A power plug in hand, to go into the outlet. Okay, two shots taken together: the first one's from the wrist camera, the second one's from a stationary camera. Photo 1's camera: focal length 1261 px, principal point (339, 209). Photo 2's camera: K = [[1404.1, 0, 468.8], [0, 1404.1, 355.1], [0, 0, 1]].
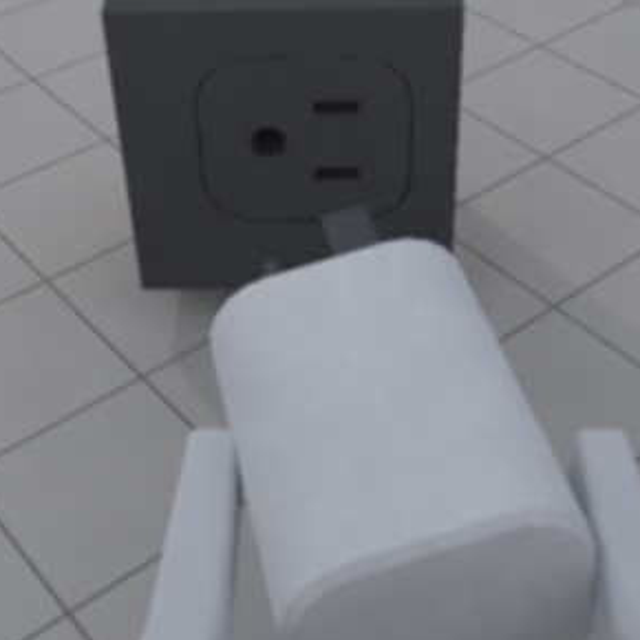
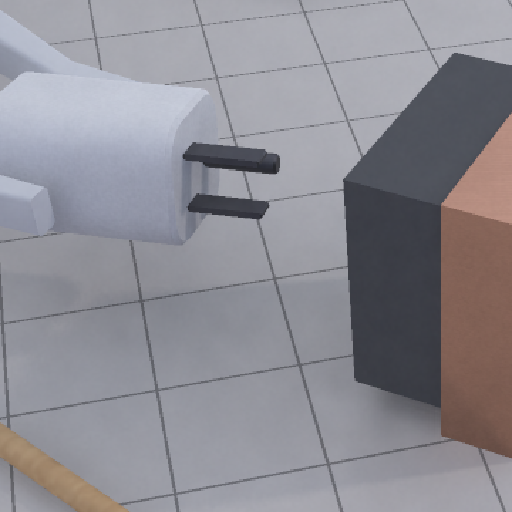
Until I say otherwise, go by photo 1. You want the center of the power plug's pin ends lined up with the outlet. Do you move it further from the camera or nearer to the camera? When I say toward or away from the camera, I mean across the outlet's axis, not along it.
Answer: further
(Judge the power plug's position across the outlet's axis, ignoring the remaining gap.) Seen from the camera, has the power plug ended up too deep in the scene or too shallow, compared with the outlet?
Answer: Too shallow
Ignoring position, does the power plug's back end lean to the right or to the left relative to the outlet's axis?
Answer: right
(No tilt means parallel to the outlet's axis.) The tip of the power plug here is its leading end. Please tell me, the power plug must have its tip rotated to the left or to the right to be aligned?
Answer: To the right.
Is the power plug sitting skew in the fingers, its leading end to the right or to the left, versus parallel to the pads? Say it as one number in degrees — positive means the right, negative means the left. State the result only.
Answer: -13.7
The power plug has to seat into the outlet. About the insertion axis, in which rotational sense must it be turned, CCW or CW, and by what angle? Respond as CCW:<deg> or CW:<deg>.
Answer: CW:9.2
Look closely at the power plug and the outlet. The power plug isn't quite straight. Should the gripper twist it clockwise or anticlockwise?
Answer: clockwise
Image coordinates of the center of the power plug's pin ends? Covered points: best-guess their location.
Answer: (314, 257)
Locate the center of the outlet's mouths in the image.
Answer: (304, 142)
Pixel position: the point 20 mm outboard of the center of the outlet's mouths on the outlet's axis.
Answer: (302, 219)
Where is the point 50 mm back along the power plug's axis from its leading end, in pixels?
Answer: (416, 543)
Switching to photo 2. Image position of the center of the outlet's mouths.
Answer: (399, 210)
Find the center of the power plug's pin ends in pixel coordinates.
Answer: (270, 175)
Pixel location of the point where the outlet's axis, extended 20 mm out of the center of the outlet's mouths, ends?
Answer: (319, 188)
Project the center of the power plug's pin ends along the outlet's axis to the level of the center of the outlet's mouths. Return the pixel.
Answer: (395, 209)
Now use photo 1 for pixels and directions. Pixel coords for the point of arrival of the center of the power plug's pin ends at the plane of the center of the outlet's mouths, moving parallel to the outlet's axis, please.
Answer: (317, 133)
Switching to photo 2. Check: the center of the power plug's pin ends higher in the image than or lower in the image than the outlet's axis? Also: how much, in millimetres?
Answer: 0.0 mm
